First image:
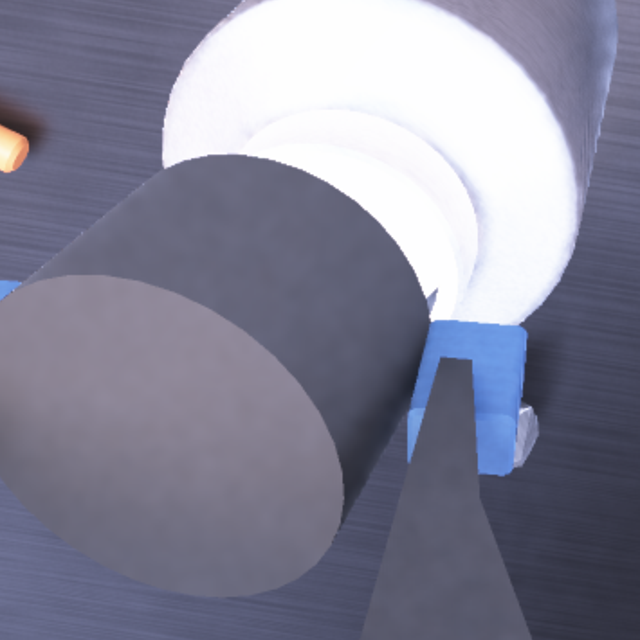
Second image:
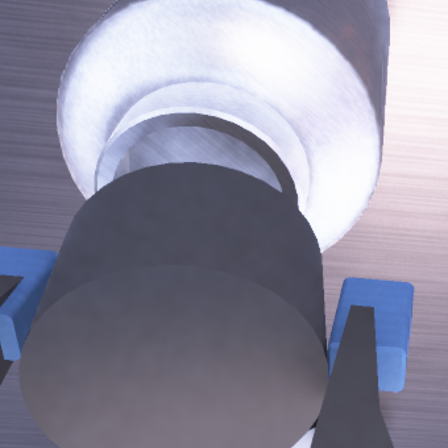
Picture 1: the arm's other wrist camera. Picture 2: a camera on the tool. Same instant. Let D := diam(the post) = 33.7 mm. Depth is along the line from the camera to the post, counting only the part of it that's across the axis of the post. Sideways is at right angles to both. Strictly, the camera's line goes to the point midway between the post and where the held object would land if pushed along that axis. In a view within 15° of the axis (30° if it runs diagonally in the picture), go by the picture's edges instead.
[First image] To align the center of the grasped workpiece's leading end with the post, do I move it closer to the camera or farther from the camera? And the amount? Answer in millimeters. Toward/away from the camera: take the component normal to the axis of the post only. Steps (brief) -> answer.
The first image: leading end at (271, 307), post at (328, 268)
The second image: leading end at (197, 269), post at (199, 202)
Let g be the gap along the axis, d the offset away from the first image's camera, and s the offset to the right in the first image
s ≈ -3.6 mm
In the first image it looks 6.7 mm out along the axis: 0.59 g + 0.8 d + 0.02 s = 6.7
In the second image it looks 9.8 mm out along the axis: 0.55 g - 0.83 d - 0.05 s = 9.8
Solving: g = 14.3 mm, d = -2.1 mm
Answer: 2.1 mm farther

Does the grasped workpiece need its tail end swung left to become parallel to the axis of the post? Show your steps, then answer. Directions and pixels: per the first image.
Leading end at (271, 307)
20 mm back along its center line: (180, 414)
If it were straight, that would be at (204, 420)
The difference has a component of 23.3 px left
At about 10.57 px/mm, that's 23.3 / 10.57 = 2.2 mm
Its tail end leans asin(2.2 / 20) = 6° that way, so its leading end points right
Answer: No
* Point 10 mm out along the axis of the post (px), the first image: (303, 313)
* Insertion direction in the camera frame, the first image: [0.08, -0.52, 0.85]
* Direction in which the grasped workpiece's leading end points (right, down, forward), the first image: [0.20, -0.49, 0.85]
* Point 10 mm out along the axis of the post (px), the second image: (186, 235)
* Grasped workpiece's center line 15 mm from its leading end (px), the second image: (187, 333)
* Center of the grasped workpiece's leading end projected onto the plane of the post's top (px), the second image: (215, 220)
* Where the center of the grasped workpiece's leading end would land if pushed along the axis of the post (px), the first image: (309, 242)
